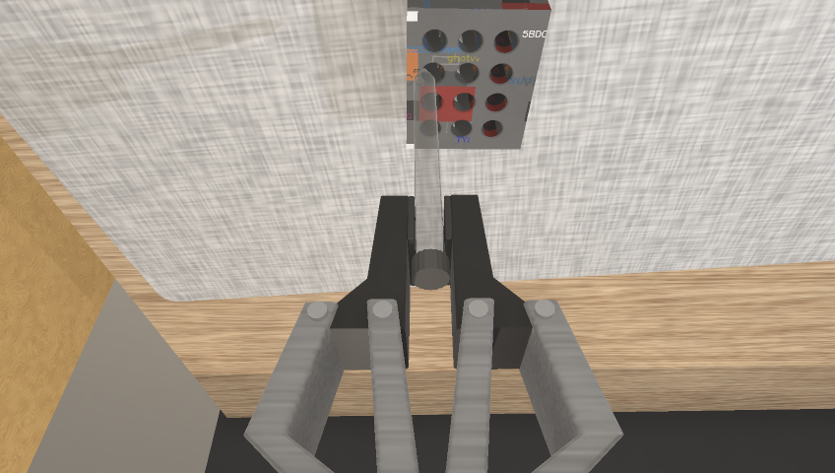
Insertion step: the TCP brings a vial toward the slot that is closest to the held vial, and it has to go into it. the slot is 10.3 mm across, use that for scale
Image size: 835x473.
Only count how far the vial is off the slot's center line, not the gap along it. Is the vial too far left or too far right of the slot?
left
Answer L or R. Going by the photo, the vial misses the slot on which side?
L
